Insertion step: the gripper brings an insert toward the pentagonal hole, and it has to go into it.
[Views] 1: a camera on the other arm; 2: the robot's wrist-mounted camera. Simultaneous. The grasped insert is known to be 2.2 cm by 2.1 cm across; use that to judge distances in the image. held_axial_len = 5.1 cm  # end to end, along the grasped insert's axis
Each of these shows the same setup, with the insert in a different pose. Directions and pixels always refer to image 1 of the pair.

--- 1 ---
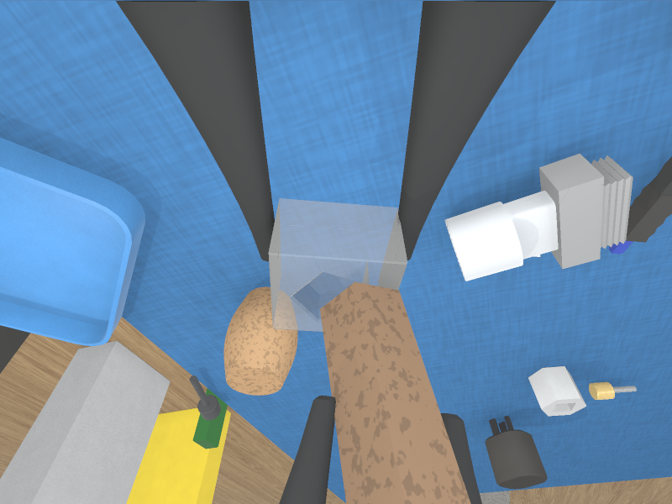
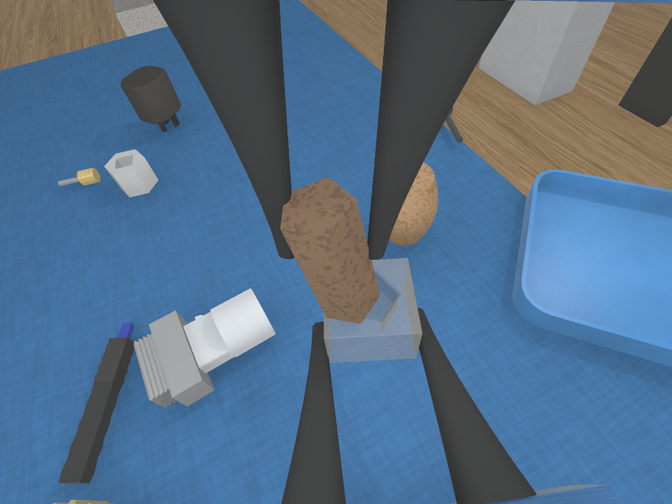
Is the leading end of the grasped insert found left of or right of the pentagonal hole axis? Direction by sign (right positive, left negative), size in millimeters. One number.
8.0
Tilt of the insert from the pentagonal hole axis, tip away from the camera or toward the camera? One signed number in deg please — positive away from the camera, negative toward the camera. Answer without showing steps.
-1

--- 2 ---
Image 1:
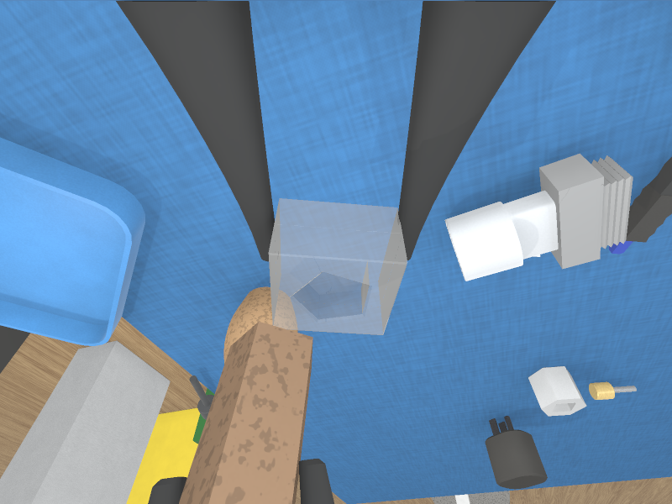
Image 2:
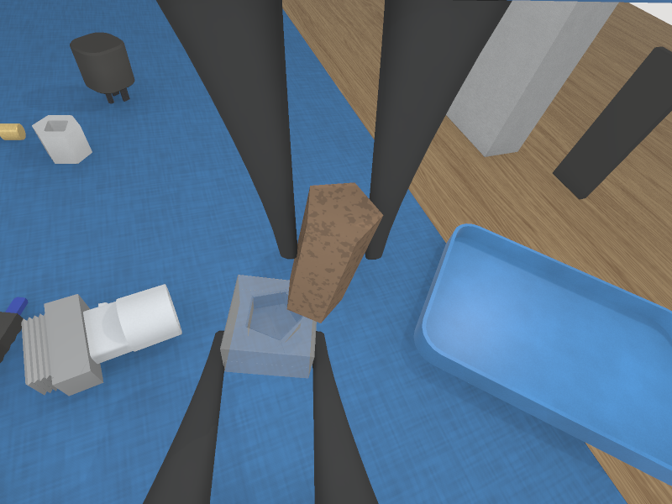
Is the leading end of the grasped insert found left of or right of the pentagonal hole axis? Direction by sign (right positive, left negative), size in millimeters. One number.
-14.6
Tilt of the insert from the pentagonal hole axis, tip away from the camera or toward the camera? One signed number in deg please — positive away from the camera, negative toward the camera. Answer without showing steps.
4

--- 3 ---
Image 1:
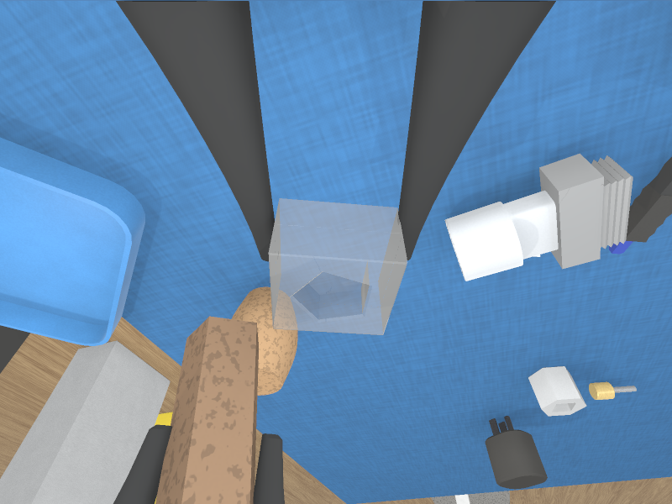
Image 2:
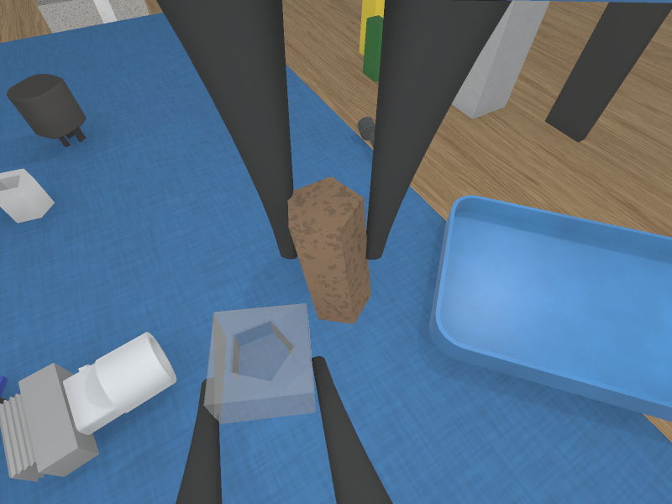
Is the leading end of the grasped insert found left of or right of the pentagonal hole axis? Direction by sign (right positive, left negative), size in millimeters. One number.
-29.9

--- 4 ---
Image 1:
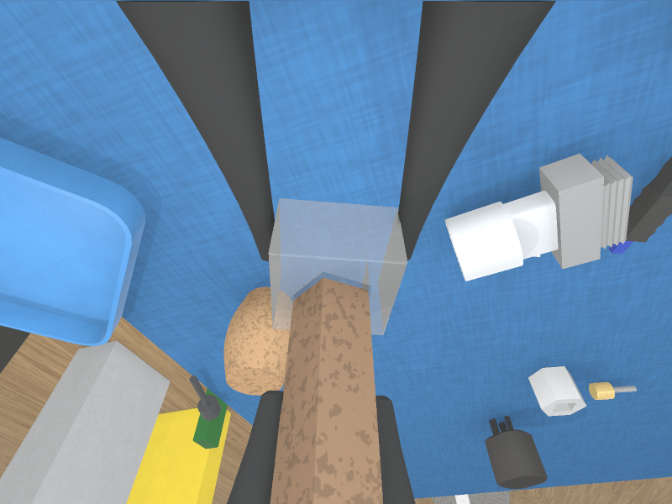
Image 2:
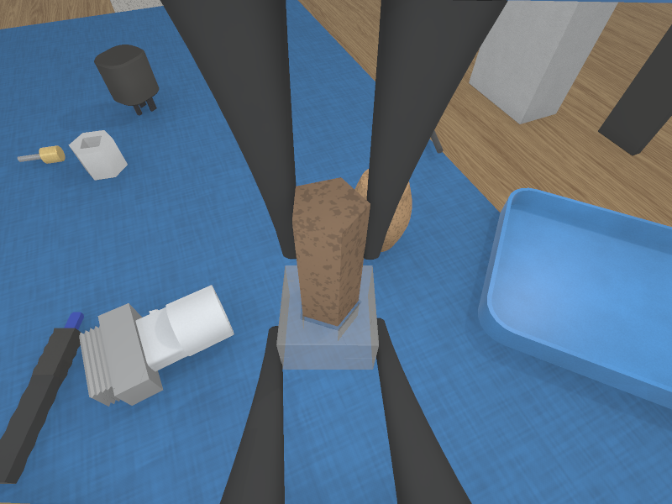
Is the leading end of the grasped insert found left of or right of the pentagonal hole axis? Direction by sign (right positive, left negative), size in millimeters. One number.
0.0
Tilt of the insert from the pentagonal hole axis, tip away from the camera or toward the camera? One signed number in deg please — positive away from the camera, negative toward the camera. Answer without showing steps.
0

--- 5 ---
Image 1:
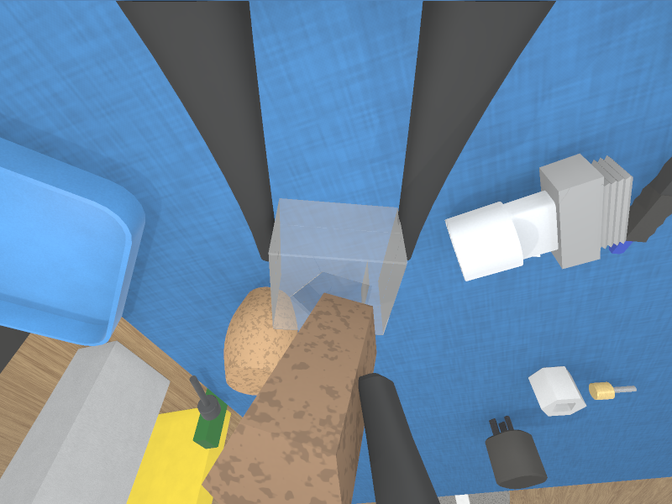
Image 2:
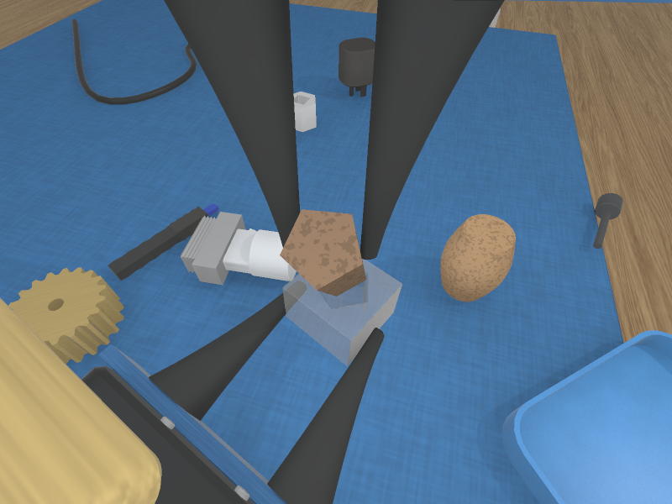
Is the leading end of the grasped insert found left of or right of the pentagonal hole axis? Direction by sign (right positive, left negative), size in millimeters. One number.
2.3
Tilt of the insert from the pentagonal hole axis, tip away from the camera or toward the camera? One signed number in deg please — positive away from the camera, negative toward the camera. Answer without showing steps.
31
